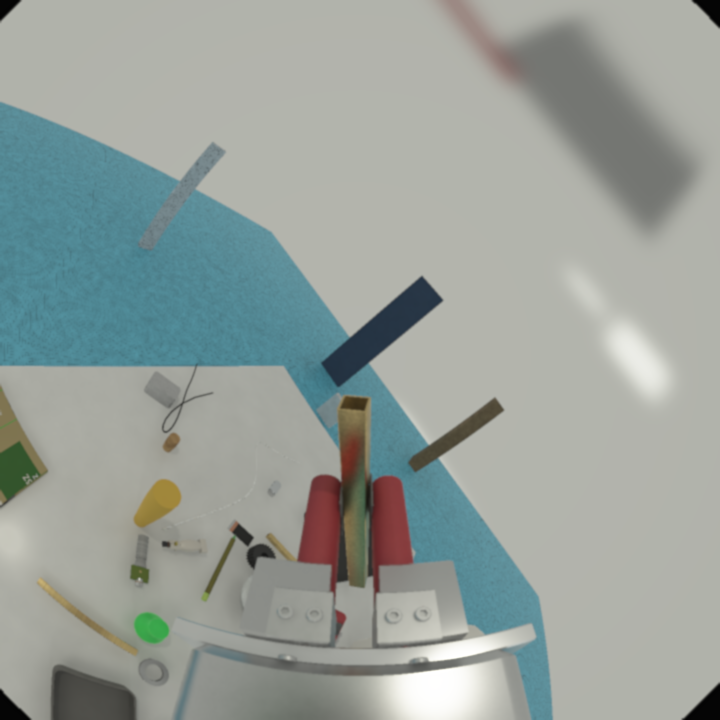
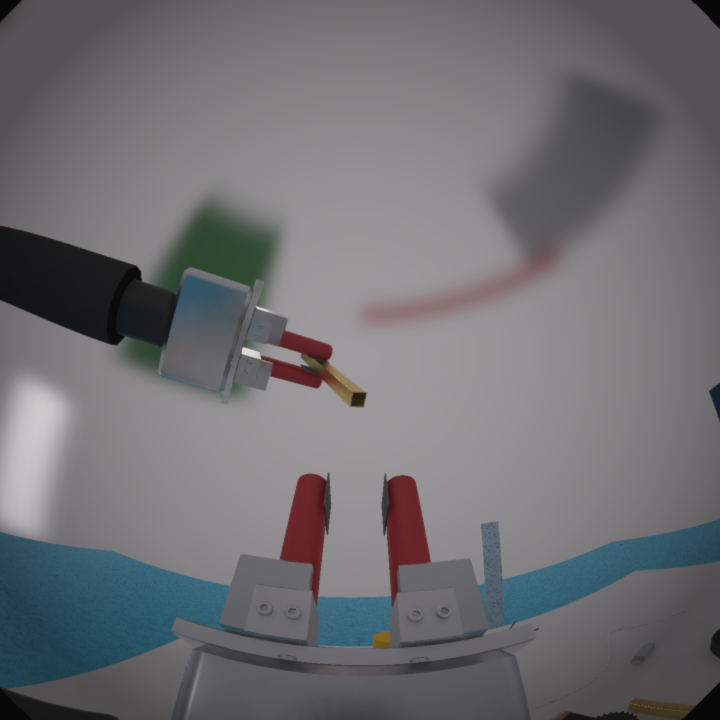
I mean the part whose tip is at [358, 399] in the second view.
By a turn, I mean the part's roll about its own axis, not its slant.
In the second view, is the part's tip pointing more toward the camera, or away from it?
Toward

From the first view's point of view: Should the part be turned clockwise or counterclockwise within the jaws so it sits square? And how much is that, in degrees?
10° counterclockwise

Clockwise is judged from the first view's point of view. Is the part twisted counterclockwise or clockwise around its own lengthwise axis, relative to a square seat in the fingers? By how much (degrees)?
10° clockwise

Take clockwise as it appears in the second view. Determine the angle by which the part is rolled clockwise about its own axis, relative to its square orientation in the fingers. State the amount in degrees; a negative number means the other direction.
-10
